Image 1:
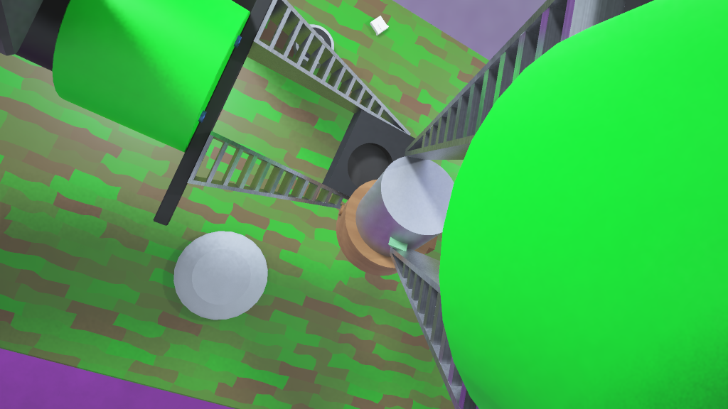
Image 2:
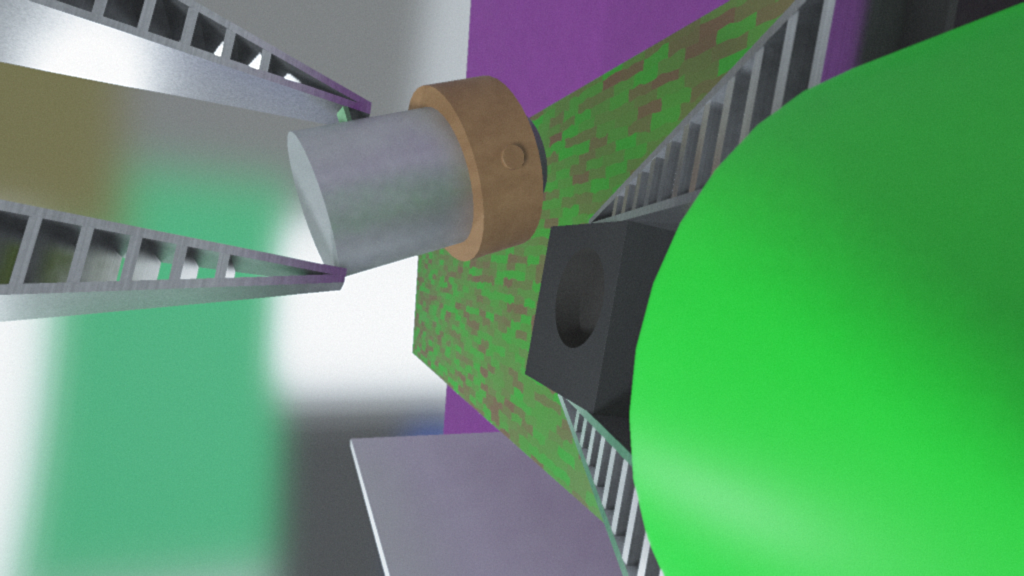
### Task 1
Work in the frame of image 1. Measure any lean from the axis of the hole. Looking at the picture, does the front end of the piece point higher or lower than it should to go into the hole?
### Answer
lower

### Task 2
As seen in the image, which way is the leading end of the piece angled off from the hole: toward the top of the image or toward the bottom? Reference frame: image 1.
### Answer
bottom

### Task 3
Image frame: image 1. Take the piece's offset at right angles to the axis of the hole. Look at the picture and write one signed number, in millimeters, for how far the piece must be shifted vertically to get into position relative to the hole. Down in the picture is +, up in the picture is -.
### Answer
-32 mm

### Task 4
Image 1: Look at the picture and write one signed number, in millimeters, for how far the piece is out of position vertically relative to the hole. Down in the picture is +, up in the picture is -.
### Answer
+32 mm

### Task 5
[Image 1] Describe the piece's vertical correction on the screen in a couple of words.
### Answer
Move it up
